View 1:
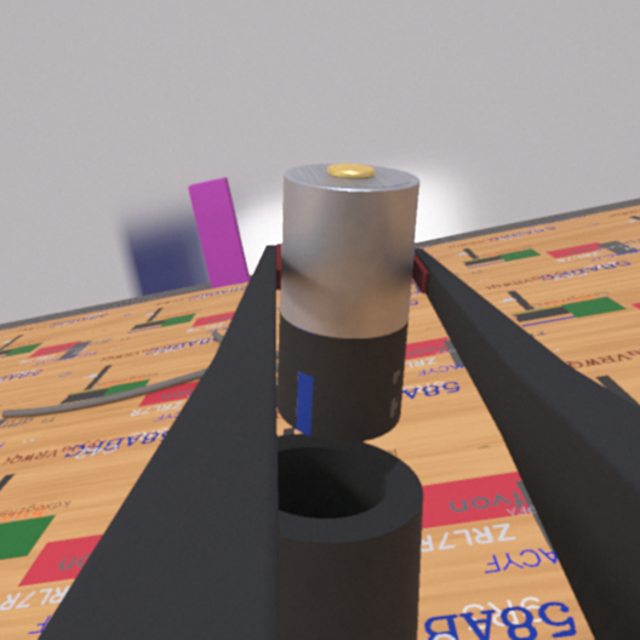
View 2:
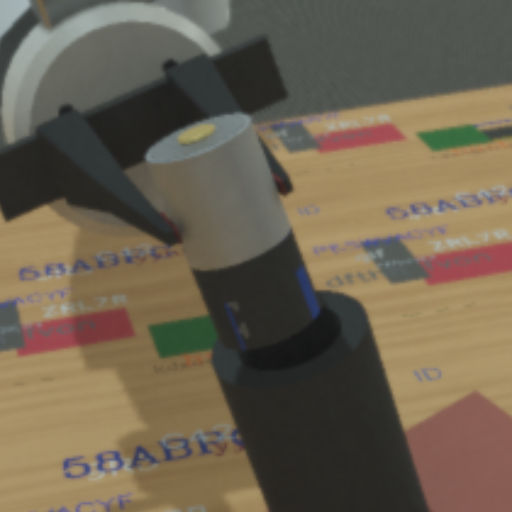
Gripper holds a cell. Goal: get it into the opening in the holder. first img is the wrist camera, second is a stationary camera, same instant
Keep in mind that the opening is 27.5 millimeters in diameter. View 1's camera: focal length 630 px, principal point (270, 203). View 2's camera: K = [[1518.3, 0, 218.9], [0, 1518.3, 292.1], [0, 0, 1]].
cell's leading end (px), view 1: (338, 406)
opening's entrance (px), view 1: (317, 479)
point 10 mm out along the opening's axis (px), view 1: (318, 430)
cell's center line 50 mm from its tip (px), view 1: (351, 174)
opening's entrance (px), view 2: (288, 337)
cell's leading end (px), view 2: (270, 323)
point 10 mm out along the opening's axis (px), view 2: (277, 305)
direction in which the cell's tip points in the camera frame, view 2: [0.35, 0.87, 0.35]
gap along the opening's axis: 11.3 mm
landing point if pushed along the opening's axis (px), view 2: (283, 360)
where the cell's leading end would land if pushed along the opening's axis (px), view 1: (336, 458)

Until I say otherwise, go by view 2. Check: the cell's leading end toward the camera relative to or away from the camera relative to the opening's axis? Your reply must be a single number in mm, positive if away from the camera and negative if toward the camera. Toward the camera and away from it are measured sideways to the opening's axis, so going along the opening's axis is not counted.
-9.4

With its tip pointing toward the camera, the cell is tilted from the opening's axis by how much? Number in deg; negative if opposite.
9

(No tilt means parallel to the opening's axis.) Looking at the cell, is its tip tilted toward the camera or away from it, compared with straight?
toward

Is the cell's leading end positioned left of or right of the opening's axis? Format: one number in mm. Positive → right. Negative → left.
-3.1

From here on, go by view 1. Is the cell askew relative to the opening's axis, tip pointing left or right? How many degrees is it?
left, 1 degree
